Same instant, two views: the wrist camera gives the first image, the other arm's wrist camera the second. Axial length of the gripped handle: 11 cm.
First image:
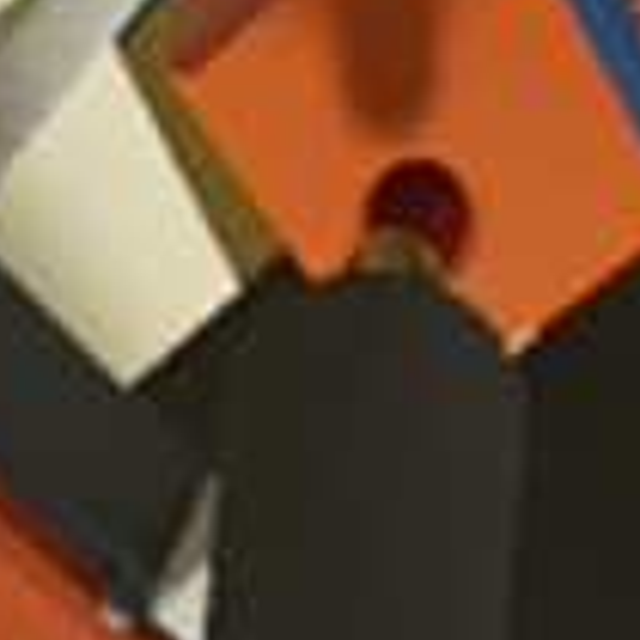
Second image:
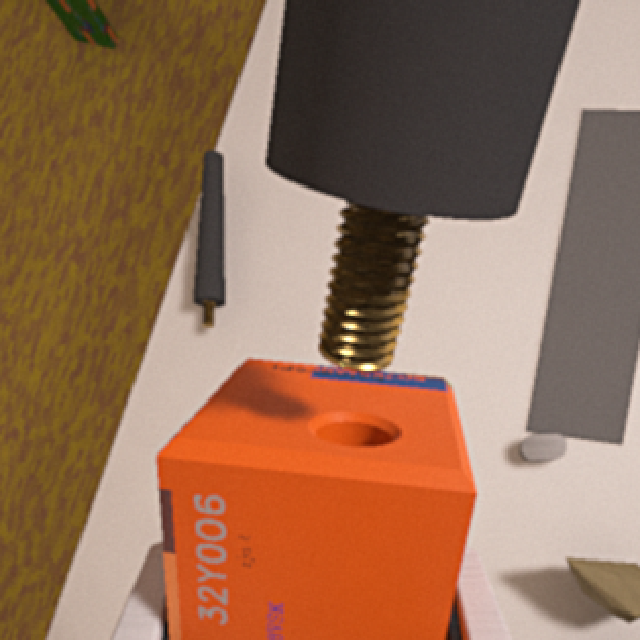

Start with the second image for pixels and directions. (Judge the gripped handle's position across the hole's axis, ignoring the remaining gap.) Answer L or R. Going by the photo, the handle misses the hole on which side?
L
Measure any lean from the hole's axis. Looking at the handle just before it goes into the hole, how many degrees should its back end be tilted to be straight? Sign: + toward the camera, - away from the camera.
-9°
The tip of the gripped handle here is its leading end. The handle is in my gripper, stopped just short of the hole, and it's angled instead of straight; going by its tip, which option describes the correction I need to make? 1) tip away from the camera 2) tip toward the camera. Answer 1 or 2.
2
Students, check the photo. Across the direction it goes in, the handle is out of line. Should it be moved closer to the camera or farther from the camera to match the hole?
Farther
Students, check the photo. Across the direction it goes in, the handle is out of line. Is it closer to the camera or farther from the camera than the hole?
Closer
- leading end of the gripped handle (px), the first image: [389, 280]
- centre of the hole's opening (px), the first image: [416, 223]
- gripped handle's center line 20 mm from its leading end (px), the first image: [370, 455]
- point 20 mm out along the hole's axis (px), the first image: [417, 335]
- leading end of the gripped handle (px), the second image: [355, 355]
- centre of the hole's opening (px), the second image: [354, 428]
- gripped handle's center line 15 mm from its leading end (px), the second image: [389, 192]
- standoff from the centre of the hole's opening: 8.7 mm
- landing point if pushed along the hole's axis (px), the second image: [347, 434]
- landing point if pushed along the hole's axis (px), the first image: [390, 234]
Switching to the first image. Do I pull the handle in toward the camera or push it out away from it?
Pull it in toward the camera, 0.7 mm.
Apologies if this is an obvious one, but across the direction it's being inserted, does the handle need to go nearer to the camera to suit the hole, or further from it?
nearer
